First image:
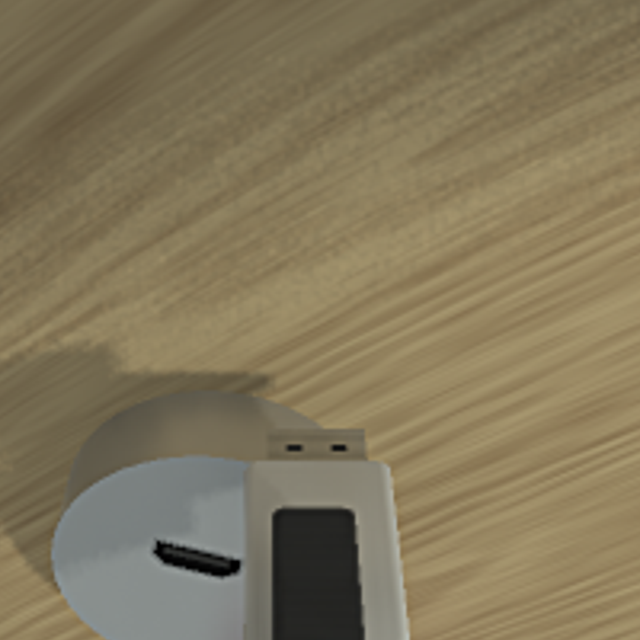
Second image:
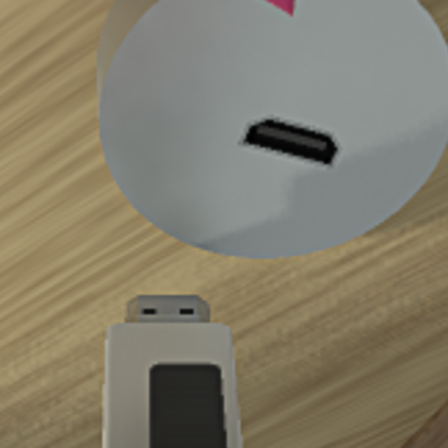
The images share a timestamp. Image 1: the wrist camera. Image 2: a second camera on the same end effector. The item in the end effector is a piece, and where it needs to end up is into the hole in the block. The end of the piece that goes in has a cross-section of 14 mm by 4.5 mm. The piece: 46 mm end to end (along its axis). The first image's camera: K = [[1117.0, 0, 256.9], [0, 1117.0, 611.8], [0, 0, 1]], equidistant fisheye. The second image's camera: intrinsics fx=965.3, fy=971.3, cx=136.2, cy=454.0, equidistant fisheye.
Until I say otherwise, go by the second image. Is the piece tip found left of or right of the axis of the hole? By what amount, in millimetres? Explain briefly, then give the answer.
Leading end at (167,304), hole at (293,140)
Gap along the axis ≈ 3.0 mm
Pushed straight in, it lands at (165,292)
Its miss has a component of 155.4 px left
Scale that way ≈ 6.25 px/mm
Offset = 155.4 / 6.25 = 24.9 mm
So: 24.9 mm left
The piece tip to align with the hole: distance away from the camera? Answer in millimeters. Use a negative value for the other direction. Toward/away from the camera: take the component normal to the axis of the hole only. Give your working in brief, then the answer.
The second image: leading end at (167,304), hole at (293,140)
The first image: leading end at (314,439), hole at (196,560)
Let g be the gap along the axis, d the offset away from the second image's camera, and s the offset to the right in the second image
s ≈ -24.8 mm
In the second image it looks 19.4 mm out along the axis: 0.57 g + 0.81 d + 0.12 s = 19.4
In the first image it looks -19.6 mm out along the axis: 0.74 g - 0.63 d + 0.23 s = -19.6
Solving: g = 3.0 mm, d = 25.5 mm
So: -25.5
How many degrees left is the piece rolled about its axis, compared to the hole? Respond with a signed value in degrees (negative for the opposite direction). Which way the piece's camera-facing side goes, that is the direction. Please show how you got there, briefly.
Across its leading end, its midline runs from (125,304) to (208,304)
Matched to the hole, that would run from (126,295) to (206,313)
So it's rolled about 16° left
So: 16
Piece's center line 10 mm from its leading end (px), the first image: (317,487)
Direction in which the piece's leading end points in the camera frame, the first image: [0.00, -0.77, 0.63]
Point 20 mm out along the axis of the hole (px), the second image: (319,221)
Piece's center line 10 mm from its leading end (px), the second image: (168,346)
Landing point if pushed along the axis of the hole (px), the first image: (315,426)
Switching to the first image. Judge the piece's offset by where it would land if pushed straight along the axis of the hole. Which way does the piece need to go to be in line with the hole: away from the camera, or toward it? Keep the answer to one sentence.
It needs to go away from the camera.
